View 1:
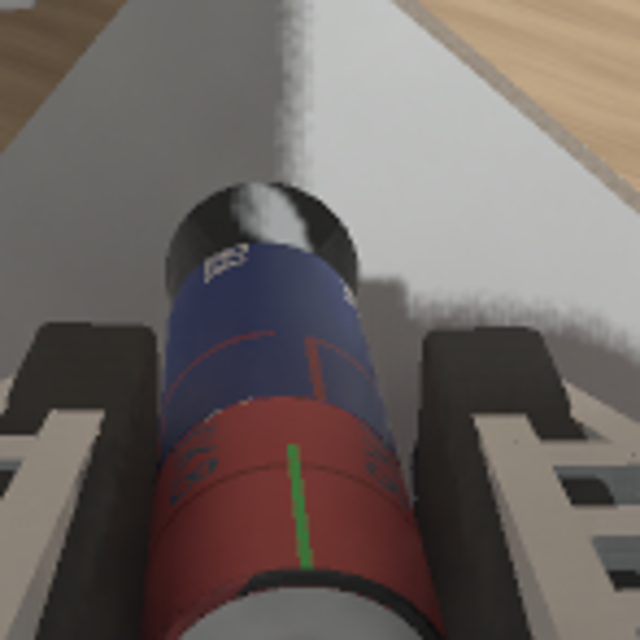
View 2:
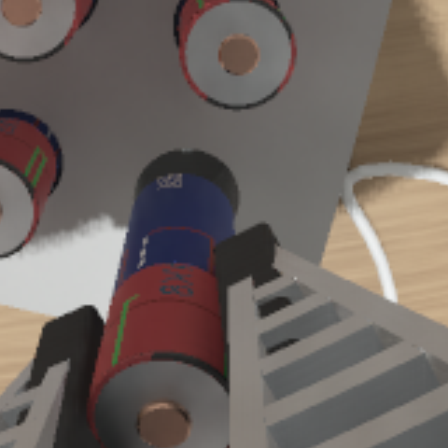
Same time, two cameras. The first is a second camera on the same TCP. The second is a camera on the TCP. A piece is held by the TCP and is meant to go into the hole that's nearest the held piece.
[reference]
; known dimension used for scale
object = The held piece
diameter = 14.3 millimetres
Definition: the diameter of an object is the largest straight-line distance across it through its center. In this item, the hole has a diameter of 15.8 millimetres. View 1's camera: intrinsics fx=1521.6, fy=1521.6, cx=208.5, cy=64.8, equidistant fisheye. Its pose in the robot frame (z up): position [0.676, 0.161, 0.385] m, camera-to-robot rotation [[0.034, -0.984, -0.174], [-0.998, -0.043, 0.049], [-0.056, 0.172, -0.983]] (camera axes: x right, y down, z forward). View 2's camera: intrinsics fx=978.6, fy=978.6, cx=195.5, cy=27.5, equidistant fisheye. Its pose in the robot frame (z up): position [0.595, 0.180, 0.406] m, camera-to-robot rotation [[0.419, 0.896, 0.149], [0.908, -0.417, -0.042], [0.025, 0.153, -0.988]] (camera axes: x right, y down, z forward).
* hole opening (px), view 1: [261, 275]
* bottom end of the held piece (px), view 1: [263, 332]
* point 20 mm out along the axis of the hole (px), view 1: [255, 364]
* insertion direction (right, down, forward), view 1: [0.06, -0.17, 0.98]
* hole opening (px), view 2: [186, 199]
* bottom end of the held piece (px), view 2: [182, 221]
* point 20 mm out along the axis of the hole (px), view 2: [188, 249]
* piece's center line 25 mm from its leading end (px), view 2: [175, 301]
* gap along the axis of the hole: 11.1 mm
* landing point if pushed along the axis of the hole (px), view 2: [181, 195]
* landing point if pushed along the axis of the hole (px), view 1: [266, 285]

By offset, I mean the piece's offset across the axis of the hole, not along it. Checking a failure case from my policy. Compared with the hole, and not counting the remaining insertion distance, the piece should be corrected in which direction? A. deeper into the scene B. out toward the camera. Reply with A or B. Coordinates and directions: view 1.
B

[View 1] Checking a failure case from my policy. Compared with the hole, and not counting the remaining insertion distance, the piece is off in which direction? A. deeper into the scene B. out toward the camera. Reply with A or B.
A

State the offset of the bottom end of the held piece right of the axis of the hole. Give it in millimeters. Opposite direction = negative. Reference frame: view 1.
0.4

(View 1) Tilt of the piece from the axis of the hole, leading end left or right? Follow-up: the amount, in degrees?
3.0° left
